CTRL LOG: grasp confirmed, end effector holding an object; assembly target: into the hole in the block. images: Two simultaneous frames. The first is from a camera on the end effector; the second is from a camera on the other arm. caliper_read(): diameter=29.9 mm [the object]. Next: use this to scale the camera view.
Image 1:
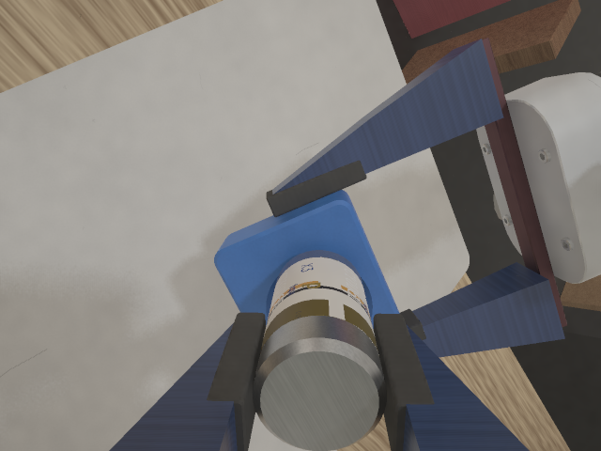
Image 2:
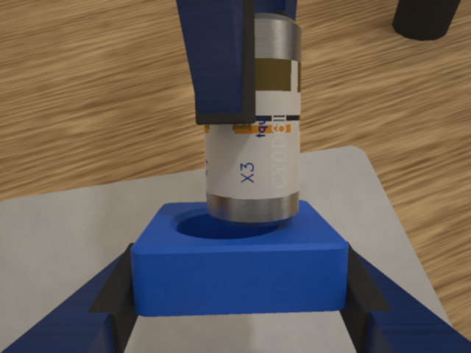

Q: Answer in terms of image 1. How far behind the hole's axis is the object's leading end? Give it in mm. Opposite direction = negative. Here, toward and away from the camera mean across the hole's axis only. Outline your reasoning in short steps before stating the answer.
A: Image 1: leading end at [319, 288], hole at [319, 308]
Image 2: leading end at [252, 214], hole at [227, 219]
Let g be the gap along the axis, d the offset away from image 1's camera, and s the offset to the right in image 1
s ≈ 0.0 mm
In image 1 it looks -6.9 mm out along the axis: 0.46 g + 0.89 d = -6.9
In image 2 it looks 1.5 mm out along the axis: 0.96 g + 0.12 d - 0.27 s = 1.5
Solving: g = 2.7 mm, d = -9.2 mm
Answer: -9.2

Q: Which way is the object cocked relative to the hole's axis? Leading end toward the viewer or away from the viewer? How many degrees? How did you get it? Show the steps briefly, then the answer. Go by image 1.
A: Leading end at [319, 288]
50 mm back along its center line: [319, 378]
If it were straight, that would be at [319, 378]
The difference has a component of 0.0 px away from the viewer
At about 3.61 px/mm, that's 0.0 / 3.61 = 0.0 mm
Its tail end leans asin(0.0 / 50) = 0° that way
Answer: 0°
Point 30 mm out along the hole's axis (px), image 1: [319, 357]
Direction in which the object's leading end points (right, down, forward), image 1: [0.04, -0.29, 0.96]
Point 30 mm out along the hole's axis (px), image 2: [225, 130]
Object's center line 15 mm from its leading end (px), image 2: [252, 169]
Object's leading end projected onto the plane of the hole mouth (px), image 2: [252, 222]
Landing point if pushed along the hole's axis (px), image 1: [319, 285]

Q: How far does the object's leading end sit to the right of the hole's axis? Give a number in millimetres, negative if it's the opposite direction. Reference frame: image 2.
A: 8.5

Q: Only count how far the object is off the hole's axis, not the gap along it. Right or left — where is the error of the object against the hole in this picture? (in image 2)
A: Right
